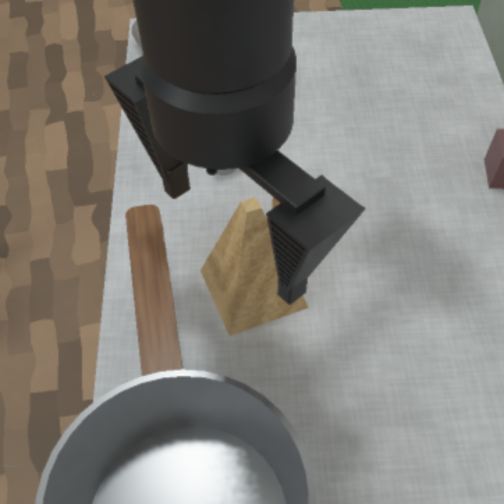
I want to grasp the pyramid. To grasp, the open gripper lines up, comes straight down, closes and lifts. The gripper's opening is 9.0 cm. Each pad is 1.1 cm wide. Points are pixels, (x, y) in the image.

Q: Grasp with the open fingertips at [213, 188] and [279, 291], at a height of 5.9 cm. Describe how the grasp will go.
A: It's held firmly, and lifts cleanly.
